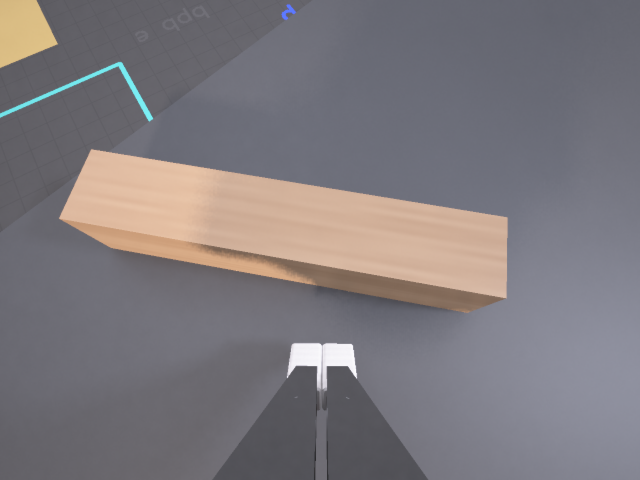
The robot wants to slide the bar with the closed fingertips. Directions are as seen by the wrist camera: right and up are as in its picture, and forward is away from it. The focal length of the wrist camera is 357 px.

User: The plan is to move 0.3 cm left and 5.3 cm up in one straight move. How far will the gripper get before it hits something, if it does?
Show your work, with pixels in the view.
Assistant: Path of the gripper's tip: (322, 353) to (313, 179)
Height above the table: 1.8 cm to 3.6 cm
After 2.2 cm, a finger hits the bar at (346, 271).
Answer: About 2.2 cm
